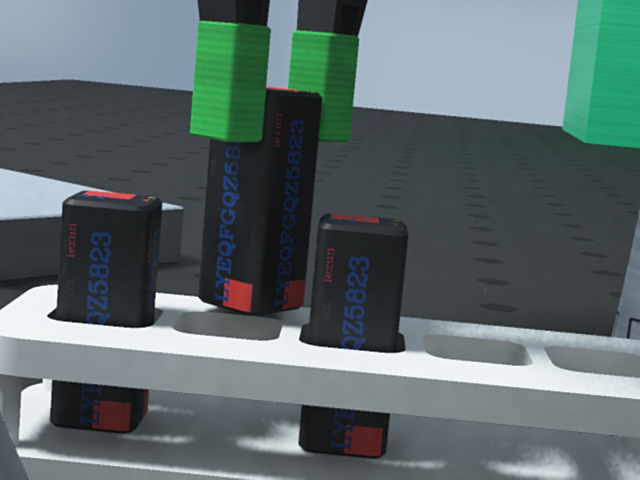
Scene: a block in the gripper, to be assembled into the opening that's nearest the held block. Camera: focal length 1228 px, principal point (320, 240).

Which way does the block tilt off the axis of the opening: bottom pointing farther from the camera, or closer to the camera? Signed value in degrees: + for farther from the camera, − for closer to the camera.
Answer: 0.0
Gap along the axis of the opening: 1.7 mm
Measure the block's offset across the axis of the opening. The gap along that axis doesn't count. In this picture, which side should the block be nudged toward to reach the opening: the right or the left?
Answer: It should be nudged toward the left.
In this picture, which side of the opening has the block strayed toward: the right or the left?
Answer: It has strayed toward the right.
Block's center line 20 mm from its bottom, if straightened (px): (259, 203)
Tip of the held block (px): (250, 304)
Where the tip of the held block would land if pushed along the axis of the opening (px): (249, 313)
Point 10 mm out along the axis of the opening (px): (233, 272)
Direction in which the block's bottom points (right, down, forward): [-0.09, 0.98, 0.15]
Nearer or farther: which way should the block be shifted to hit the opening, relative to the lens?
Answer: Nearer
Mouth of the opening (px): (229, 325)
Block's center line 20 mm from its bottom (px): (259, 203)
